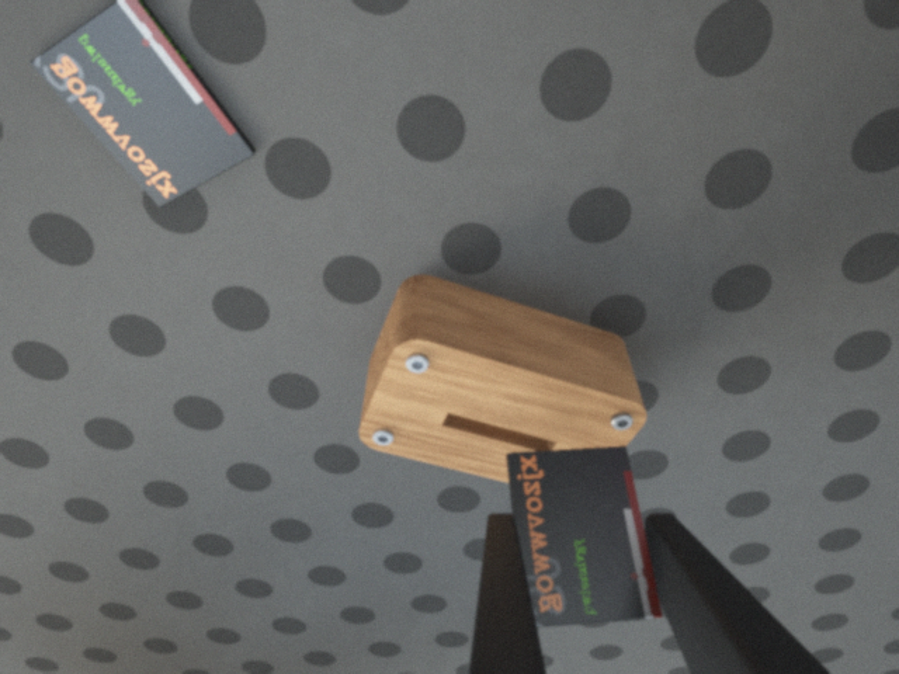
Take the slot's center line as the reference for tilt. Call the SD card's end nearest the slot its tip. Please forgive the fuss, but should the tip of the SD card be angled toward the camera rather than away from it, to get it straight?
No

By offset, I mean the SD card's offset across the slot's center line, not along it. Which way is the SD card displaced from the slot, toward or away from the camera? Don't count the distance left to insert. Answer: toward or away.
toward

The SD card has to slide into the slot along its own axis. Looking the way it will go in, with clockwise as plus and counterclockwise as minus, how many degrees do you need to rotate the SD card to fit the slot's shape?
+21°

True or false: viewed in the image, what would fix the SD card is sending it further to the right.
False

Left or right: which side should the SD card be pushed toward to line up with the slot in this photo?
left
